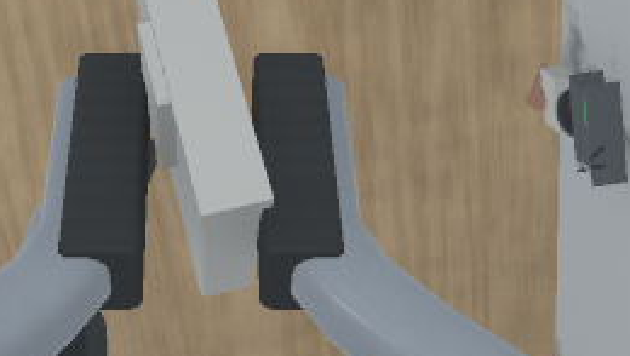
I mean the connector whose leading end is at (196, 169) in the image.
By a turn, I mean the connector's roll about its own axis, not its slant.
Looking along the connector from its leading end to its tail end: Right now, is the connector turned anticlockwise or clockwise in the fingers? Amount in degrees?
Clockwise, 14°
